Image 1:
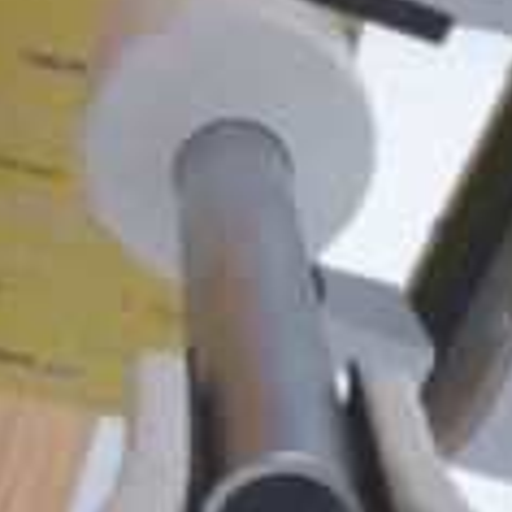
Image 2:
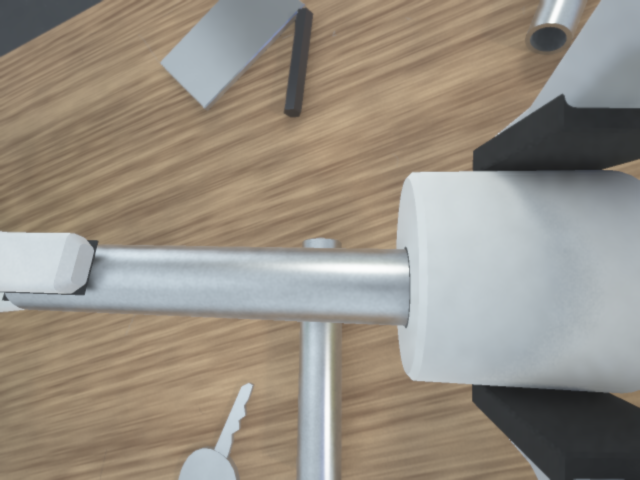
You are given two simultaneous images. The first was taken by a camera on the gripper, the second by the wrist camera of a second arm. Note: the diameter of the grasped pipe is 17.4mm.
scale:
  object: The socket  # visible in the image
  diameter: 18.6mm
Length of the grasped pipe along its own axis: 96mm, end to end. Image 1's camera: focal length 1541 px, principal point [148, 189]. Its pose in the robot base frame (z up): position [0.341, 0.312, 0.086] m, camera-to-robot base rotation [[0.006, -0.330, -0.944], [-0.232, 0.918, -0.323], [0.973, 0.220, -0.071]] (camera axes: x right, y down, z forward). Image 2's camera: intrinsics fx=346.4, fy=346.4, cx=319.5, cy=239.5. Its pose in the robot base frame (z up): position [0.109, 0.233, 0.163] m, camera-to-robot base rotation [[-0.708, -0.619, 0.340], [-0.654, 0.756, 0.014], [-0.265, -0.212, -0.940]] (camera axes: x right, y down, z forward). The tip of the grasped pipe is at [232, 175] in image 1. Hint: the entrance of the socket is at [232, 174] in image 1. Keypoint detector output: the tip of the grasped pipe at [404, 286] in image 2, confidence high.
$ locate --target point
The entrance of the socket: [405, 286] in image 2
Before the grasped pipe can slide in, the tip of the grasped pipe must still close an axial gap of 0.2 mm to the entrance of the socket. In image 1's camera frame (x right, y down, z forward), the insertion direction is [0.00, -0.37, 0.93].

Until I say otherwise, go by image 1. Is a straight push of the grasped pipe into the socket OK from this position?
Yes. It's lined up and straight, so slide it straight in.
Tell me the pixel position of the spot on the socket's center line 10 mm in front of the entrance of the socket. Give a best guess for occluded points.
[235, 199]
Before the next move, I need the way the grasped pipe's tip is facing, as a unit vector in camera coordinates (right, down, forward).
[0.00, -0.37, 0.93]
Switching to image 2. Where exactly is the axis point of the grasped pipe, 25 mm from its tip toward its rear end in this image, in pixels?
[297, 283]
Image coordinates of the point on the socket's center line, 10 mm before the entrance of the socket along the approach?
[361, 285]
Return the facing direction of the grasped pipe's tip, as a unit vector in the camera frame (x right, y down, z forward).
[0.99, 0.01, -0.12]
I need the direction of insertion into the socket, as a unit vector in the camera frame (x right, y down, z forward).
[0.99, 0.01, -0.13]
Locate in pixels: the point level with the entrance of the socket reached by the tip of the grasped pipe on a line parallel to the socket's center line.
[405, 286]
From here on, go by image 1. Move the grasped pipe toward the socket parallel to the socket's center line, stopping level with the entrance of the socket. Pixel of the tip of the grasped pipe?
[232, 175]
